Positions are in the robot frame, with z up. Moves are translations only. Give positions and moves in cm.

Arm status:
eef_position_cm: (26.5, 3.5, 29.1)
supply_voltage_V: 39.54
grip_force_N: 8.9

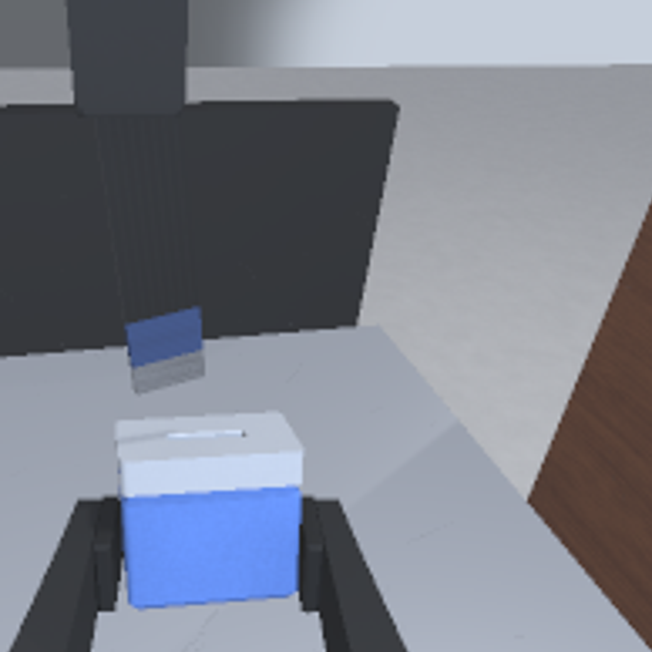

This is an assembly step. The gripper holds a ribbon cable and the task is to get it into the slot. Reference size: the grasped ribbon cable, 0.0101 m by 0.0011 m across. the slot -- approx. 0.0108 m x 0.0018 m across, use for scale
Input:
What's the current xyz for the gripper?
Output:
(26.5, 3.5, 29.1)
